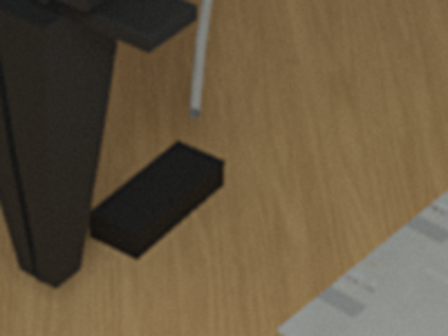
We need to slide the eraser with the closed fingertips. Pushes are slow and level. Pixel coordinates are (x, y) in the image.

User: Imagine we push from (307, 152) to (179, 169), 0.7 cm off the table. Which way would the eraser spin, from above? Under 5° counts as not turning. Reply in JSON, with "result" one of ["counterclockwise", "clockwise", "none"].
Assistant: {"result": "counterclockwise"}
